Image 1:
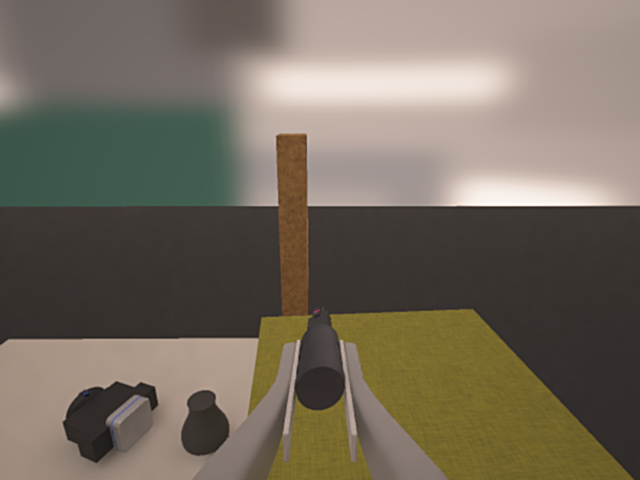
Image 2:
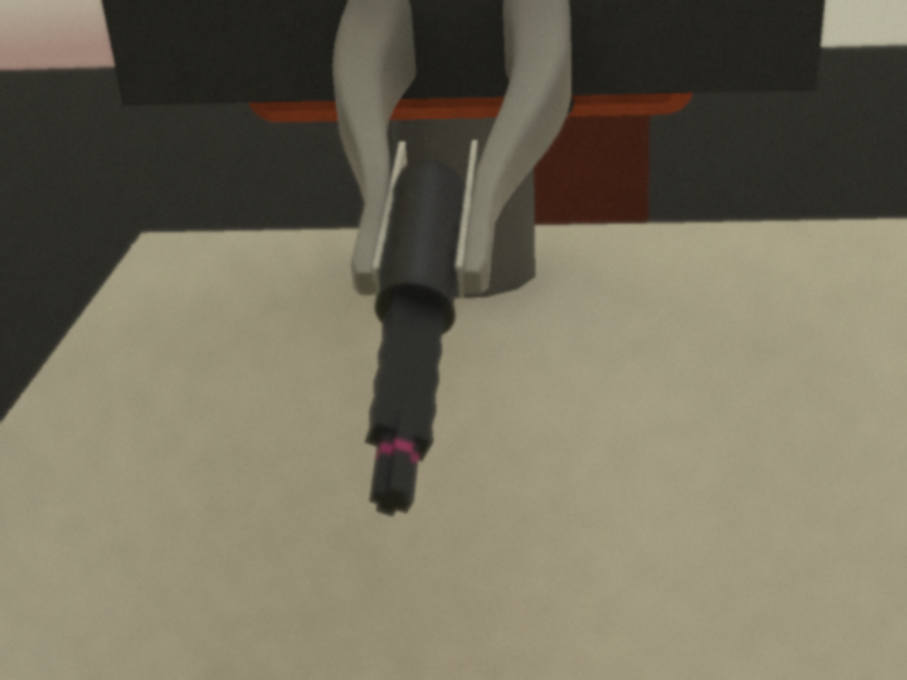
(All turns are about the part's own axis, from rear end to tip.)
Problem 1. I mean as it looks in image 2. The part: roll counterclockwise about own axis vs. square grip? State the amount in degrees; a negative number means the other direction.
-26
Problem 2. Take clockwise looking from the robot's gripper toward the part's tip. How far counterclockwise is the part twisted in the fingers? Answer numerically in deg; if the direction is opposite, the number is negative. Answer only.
26
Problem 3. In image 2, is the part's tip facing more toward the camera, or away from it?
toward
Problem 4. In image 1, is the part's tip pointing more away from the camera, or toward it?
away
